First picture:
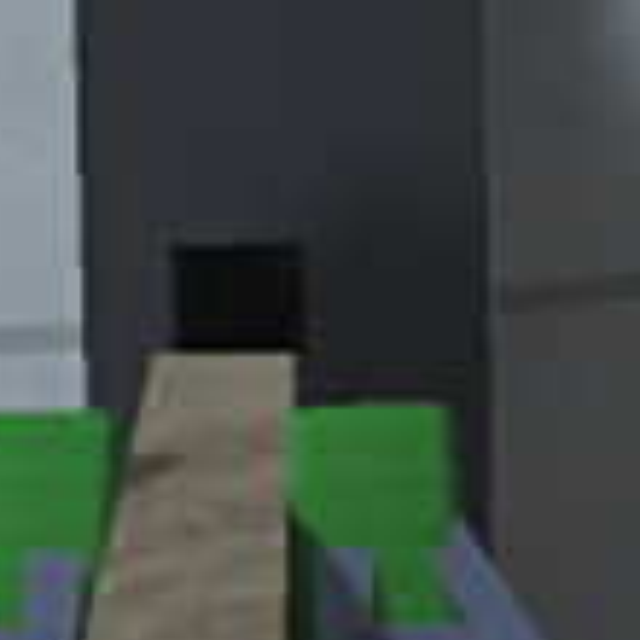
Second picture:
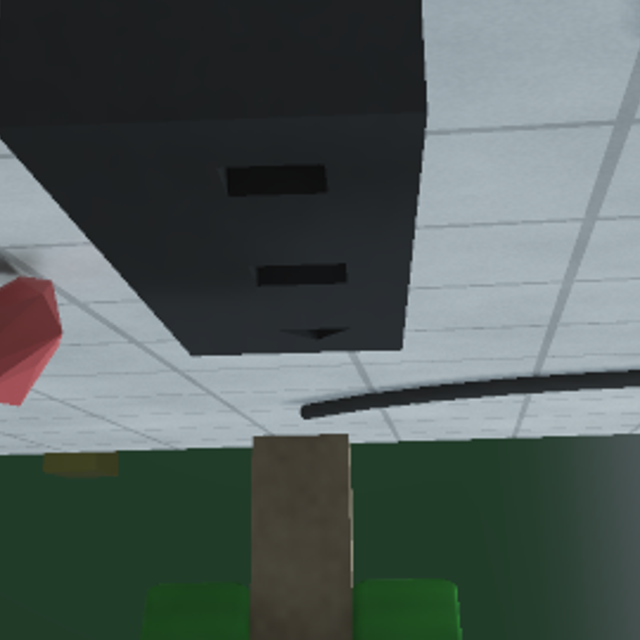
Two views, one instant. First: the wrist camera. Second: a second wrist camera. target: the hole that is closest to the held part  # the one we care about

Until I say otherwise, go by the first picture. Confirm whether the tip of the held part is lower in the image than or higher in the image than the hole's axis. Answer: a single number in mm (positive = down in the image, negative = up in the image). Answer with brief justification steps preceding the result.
Tip at x=225, y=419, hole at x=238, y=307
Gap along the axis ≈ 14.3 mm
Pushed straight in, it lands at x=236, y=363
Its miss has a component of 55.7 px down in the image
Scale that way ≈ 15.91 px/mm
Offset = 55.7 / 15.91 = 3.5 mm
So: +3.5
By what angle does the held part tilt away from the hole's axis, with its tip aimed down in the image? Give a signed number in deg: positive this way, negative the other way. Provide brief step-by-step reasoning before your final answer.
Tip at x=225, y=419
20 mm back along its center line: x=207, y=558
If it were straight, that would be at x=203, y=523
The difference has a component of 35.4 px down in the image
At about 20.46 px/mm, that's 35.4 / 20.46 = 1.7 mm
Its back end leans asin(1.7 / 20) = 5° that way, so its tip points up in the image
So: -5
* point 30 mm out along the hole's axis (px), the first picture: x=211, y=427
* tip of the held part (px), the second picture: x=302, y=443
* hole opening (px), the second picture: x=299, y=275
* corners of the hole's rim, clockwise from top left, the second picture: x=248, y=266, x=345, y=263, x=347, y=283, x=256, y=286
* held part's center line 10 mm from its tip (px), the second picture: x=303, y=577
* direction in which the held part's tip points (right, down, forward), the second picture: [-0.01, -0.90, 0.44]
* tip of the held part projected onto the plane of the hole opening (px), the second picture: x=299, y=266
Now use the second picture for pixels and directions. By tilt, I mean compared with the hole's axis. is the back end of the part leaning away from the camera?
no
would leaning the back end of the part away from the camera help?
yes
